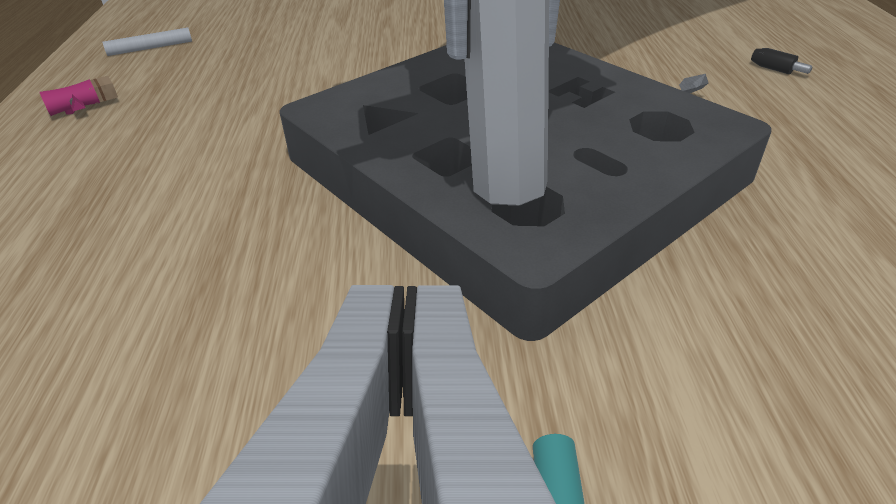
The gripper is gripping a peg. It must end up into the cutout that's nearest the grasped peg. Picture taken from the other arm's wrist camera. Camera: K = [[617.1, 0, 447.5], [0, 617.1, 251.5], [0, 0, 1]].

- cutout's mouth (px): [527, 203]
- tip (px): [510, 188]
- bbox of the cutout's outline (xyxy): [491, 183, 564, 226]
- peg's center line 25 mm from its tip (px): [509, 134]
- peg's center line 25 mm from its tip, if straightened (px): [513, 137]
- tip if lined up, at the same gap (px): [528, 199]
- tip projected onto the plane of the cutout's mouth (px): [510, 192]

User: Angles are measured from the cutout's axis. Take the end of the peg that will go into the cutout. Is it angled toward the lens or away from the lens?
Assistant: Toward the lens

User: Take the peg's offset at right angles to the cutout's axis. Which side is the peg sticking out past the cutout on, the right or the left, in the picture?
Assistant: left

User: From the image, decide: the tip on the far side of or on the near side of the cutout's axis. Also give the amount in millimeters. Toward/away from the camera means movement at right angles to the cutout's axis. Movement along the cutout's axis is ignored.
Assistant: 7 mm to the far side

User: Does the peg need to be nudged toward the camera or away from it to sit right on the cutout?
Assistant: Toward it

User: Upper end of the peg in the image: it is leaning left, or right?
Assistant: left

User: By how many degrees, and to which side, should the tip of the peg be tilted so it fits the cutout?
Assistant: 4° to the left
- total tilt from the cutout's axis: 7 deg
